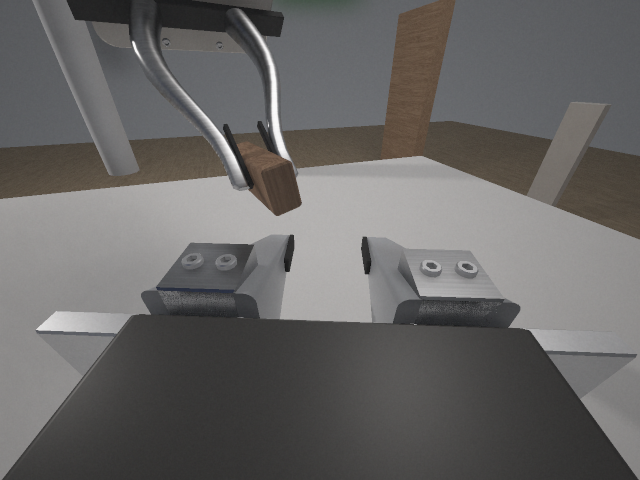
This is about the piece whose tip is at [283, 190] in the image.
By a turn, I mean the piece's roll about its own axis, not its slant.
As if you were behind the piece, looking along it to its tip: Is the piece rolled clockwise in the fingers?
Yes
